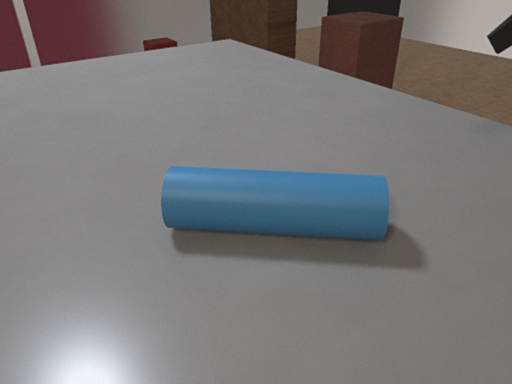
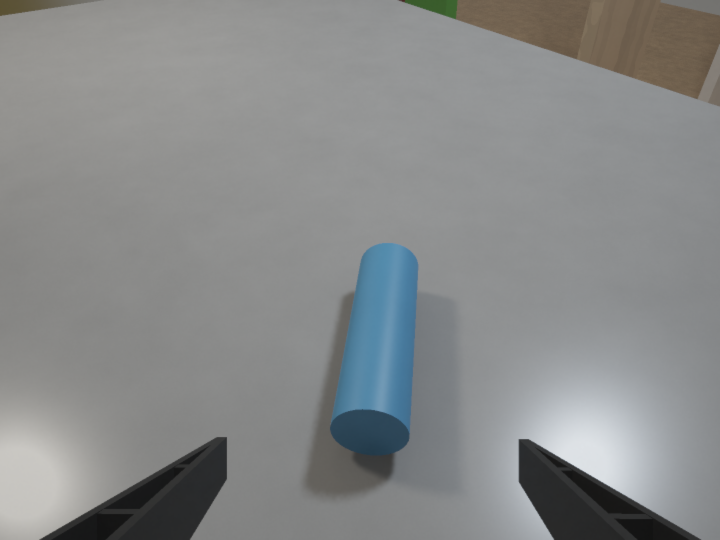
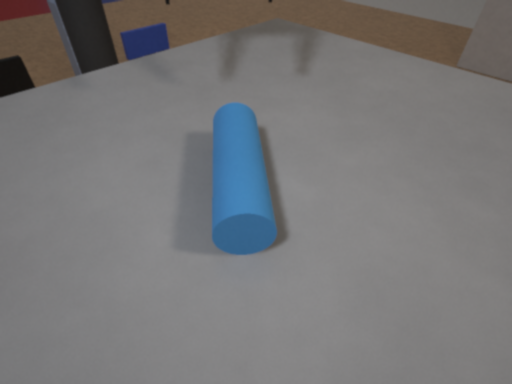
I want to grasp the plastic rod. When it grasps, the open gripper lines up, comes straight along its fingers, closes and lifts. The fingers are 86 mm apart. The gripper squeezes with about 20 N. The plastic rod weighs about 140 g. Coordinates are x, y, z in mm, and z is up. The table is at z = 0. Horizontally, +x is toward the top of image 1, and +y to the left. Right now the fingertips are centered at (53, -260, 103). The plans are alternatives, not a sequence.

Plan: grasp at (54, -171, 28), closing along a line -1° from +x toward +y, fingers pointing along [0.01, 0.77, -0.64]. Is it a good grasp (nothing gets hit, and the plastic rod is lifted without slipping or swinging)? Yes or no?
Yes

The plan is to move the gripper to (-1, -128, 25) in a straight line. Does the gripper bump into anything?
Yes

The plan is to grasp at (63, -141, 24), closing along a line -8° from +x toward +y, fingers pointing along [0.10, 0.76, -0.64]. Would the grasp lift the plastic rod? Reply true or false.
true

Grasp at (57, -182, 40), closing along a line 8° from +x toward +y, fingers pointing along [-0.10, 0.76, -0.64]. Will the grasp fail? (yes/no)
yes

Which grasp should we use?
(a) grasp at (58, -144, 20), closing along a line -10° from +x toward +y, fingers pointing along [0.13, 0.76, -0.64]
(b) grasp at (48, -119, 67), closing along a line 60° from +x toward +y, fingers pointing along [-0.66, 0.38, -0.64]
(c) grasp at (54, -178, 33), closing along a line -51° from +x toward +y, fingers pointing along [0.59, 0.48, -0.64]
(a)

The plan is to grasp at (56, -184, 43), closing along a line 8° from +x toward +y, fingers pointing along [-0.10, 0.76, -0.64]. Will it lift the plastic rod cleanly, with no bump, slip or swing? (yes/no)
no

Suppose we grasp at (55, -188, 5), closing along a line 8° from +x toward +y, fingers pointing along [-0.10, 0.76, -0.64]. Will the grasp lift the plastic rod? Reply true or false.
true

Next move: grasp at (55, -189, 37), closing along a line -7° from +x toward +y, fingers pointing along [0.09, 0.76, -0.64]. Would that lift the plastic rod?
No

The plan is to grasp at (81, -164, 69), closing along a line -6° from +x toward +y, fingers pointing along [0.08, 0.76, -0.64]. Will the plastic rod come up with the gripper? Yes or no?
No

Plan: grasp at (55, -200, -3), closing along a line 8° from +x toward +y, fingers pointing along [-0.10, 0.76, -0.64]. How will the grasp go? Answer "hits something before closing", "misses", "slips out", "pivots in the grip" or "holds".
hits something before closing
